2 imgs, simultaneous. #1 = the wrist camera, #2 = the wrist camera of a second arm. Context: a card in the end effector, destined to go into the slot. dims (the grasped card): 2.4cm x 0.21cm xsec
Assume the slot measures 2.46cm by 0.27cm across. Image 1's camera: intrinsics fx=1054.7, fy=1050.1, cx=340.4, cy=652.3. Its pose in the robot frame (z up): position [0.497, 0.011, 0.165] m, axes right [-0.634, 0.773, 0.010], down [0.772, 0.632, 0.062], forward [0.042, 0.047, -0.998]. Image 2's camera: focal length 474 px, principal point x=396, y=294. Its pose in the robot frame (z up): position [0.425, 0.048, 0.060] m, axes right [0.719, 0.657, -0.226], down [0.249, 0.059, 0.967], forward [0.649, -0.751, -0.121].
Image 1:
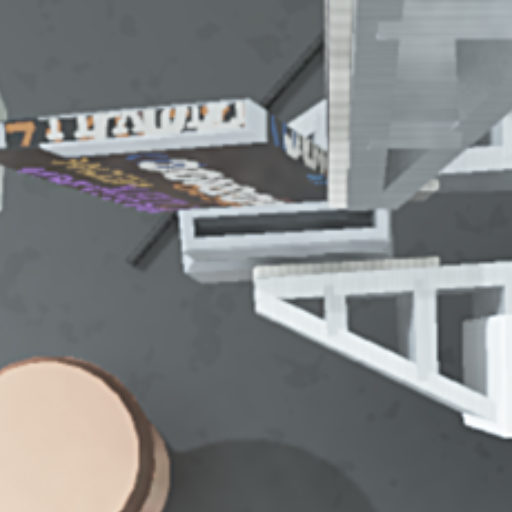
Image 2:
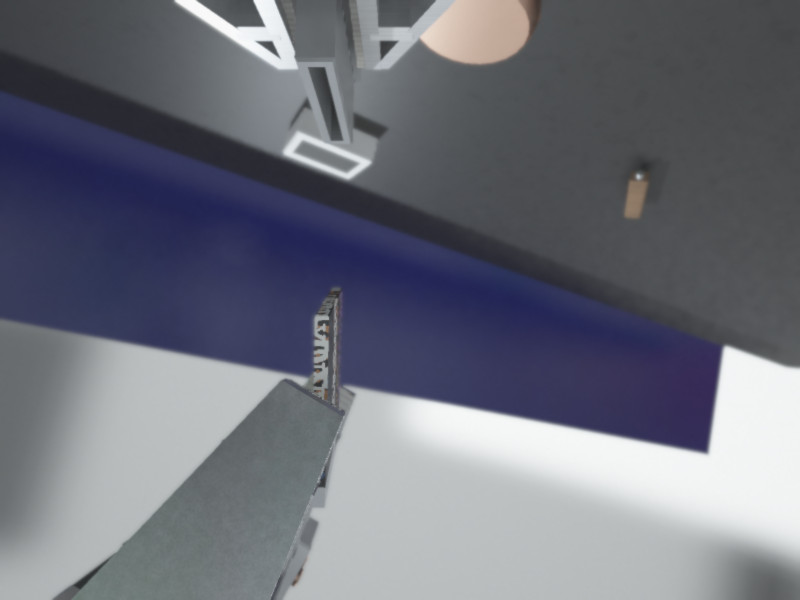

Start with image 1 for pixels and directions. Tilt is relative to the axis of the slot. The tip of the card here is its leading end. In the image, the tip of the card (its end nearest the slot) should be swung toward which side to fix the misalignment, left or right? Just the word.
left

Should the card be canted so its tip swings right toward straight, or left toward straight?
Left

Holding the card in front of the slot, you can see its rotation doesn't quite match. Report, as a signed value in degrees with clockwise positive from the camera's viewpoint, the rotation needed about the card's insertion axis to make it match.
-2 degrees

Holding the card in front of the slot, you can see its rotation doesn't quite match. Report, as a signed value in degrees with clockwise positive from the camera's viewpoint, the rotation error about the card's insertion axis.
+2 degrees

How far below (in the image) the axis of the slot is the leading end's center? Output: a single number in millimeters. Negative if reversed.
1

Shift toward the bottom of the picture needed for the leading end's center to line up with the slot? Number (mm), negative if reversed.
-1

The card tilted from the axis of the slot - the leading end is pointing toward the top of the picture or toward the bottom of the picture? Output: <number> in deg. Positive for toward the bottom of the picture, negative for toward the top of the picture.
1

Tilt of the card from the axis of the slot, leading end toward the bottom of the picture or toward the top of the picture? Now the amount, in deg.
1° down
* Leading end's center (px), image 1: x=254, y=195
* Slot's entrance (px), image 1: x=285, y=222
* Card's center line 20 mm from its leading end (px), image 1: x=168, y=158
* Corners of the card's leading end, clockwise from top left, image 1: x=148, y=191, x=366, y=177, x=366, y=199, x=149, y=212
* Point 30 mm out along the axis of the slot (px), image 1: x=280, y=190
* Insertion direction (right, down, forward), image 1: [-0.03, -0.28, 0.96]
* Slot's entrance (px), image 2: x=328, y=109
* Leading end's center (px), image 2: x=330, y=299
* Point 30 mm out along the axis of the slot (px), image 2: x=323, y=276
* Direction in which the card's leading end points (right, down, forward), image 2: [0.05, -0.98, -0.19]
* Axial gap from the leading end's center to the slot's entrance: 34 mm
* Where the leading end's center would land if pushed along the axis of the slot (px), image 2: x=335, y=117
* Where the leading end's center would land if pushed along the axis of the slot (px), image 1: x=265, y=230

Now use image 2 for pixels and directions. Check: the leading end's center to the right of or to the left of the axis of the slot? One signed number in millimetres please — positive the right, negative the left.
1

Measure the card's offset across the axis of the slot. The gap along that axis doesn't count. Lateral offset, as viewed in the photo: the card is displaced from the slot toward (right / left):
Right
